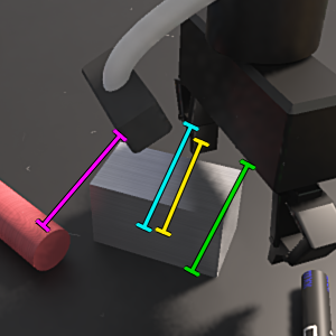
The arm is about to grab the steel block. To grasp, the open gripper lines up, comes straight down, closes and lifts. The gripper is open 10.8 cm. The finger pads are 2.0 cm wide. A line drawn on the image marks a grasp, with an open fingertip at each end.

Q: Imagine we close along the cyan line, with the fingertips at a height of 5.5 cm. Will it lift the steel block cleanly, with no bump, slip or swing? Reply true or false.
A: false
